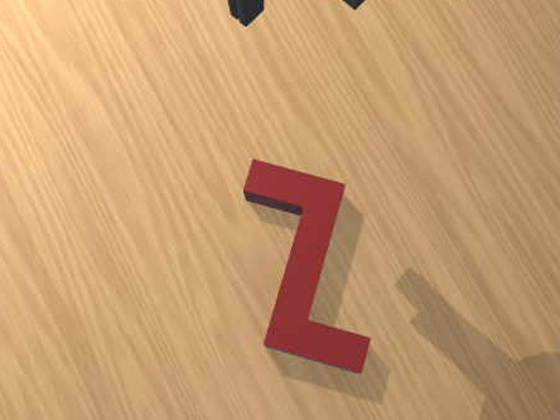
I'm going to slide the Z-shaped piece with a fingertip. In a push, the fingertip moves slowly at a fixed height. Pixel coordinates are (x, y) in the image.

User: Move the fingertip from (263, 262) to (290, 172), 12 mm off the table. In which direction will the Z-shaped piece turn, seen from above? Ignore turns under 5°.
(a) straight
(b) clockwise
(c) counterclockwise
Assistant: b
